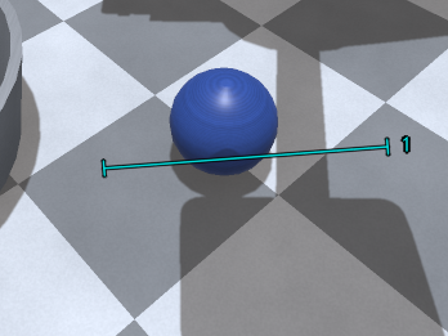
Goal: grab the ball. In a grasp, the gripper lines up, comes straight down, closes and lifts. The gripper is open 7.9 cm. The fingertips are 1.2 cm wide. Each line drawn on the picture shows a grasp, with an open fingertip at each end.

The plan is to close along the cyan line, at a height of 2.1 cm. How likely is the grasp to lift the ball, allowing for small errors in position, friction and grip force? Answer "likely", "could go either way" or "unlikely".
unlikely
